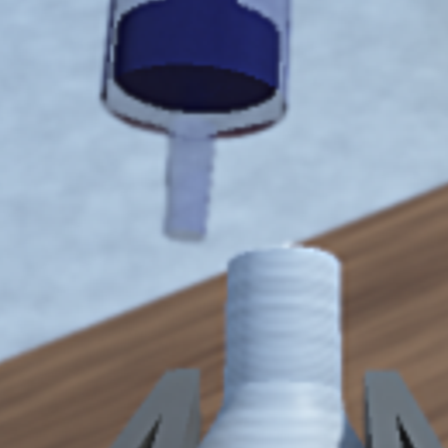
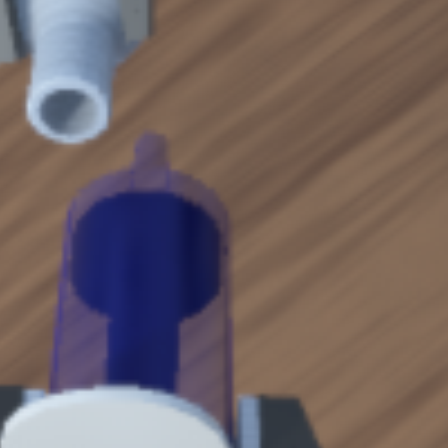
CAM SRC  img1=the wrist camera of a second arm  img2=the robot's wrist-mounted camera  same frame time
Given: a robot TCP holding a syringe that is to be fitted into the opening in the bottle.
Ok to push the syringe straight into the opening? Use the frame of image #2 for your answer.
Not yet. Shift the syringe 12 mm left and 2 mm to the near side. Then slide it straight in.
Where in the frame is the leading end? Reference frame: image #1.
(184, 236)
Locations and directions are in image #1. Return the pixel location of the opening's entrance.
(283, 261)
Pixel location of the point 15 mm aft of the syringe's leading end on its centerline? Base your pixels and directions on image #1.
(193, 112)
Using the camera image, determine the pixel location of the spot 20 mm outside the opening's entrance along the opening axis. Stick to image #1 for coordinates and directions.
(285, 89)
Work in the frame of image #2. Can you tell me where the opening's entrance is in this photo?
(68, 112)
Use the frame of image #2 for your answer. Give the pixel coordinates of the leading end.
(152, 144)
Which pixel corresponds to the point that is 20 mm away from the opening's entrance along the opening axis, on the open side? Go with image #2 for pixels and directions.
(59, 209)
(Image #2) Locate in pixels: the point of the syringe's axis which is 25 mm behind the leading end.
(145, 277)
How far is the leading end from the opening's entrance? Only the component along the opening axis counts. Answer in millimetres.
4 mm
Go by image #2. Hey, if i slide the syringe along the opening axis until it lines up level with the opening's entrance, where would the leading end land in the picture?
(152, 125)
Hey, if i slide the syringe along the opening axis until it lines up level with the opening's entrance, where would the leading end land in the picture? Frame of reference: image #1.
(183, 272)
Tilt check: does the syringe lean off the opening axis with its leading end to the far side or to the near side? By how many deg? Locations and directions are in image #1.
1° to the near side
